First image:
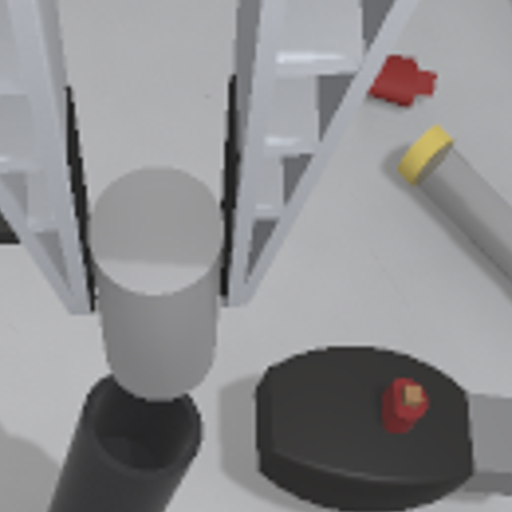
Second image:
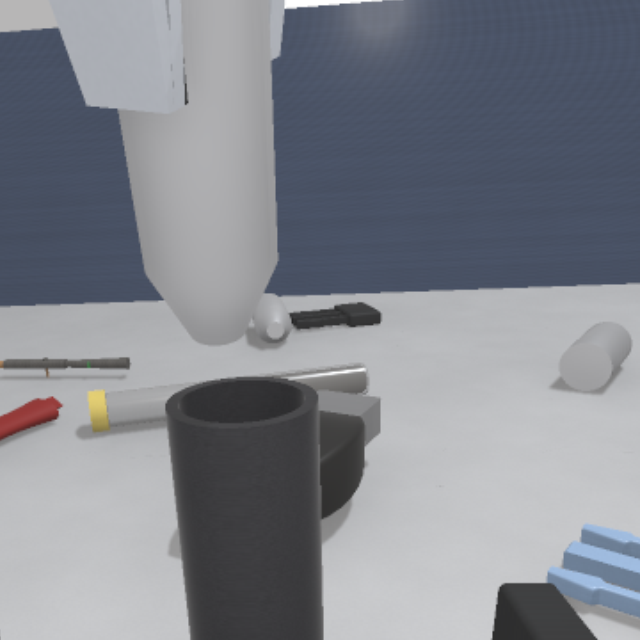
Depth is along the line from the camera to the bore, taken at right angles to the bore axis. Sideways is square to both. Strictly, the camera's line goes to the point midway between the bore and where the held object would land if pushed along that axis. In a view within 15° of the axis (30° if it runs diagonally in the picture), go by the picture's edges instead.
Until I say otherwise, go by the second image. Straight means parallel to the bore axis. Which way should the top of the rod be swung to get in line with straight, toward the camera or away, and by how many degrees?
Away from the camera, 17°
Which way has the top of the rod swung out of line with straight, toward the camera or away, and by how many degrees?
Toward the camera, 17°
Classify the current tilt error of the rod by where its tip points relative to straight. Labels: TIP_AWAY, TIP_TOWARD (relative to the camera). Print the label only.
TIP_AWAY
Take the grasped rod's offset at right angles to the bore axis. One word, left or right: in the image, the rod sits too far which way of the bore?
left
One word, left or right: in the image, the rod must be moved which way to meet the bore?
right
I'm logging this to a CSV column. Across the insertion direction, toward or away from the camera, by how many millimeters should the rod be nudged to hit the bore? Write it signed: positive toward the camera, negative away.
3
